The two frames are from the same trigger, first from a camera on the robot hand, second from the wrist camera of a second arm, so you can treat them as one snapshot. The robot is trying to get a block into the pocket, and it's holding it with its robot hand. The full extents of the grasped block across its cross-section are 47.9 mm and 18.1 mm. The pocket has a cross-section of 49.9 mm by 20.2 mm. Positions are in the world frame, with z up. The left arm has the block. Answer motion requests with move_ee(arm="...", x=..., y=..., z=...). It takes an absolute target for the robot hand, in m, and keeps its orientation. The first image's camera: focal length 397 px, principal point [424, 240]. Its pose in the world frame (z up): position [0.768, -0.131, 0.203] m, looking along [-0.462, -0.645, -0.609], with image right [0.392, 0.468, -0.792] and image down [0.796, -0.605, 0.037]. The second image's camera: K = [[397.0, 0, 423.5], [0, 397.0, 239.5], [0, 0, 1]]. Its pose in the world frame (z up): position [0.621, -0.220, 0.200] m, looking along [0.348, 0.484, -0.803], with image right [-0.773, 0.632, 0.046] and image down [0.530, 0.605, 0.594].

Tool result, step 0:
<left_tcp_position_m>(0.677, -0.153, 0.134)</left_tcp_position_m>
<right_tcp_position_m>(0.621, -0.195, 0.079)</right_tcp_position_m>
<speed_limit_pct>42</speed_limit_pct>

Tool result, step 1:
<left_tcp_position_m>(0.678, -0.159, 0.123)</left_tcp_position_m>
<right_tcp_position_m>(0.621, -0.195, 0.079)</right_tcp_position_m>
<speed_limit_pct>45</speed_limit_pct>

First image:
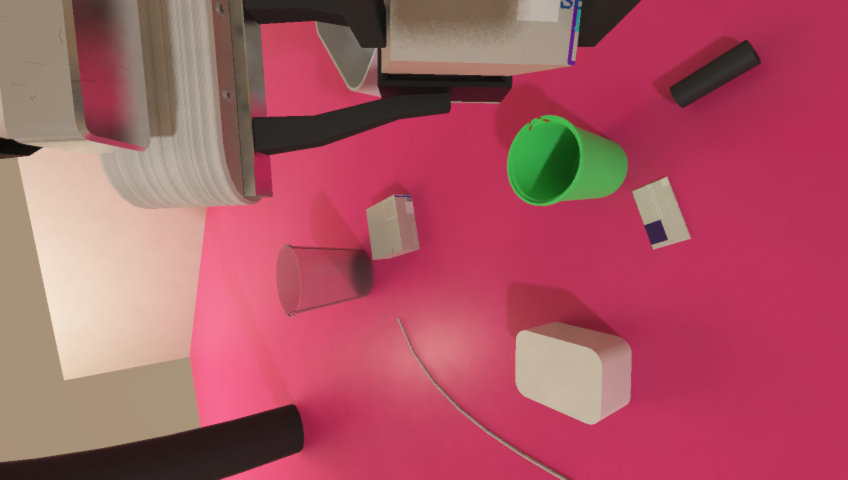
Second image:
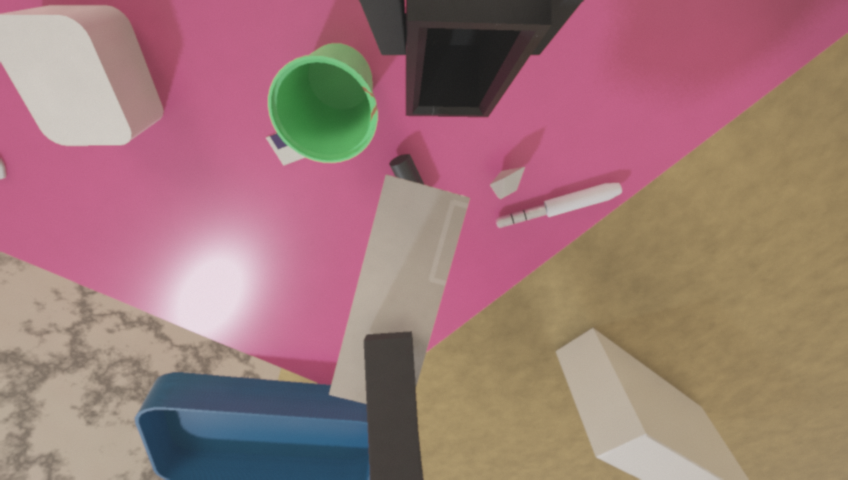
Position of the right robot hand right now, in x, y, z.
(0.621, -0.195, 0.079)
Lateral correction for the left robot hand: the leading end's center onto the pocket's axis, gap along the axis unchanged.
move_ee(arm="left", x=0.671, y=-0.153, z=0.122)
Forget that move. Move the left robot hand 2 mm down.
move_ee(arm="left", x=0.678, y=-0.159, z=0.121)
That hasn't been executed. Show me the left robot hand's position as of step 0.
(0.677, -0.153, 0.134)
